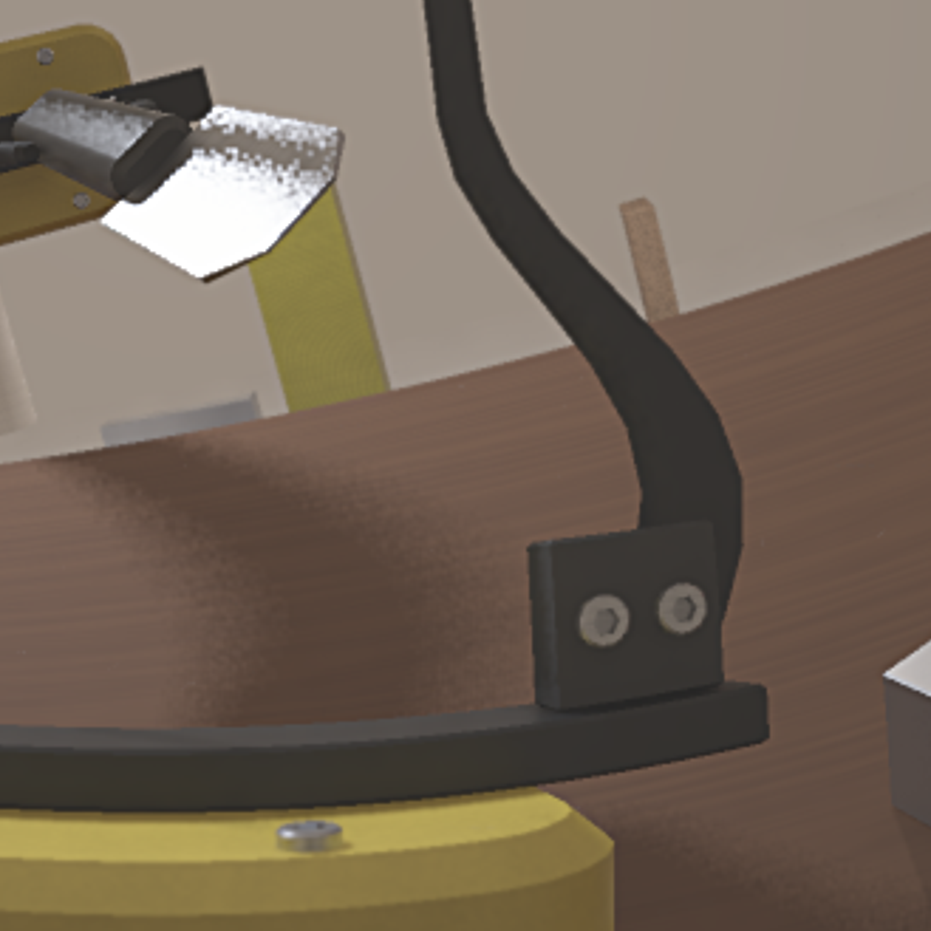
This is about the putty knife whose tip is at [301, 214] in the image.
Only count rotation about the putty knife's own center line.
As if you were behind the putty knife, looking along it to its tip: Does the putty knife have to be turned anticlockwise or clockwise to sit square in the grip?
Anticlockwise
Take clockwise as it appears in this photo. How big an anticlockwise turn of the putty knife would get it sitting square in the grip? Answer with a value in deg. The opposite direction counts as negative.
-30
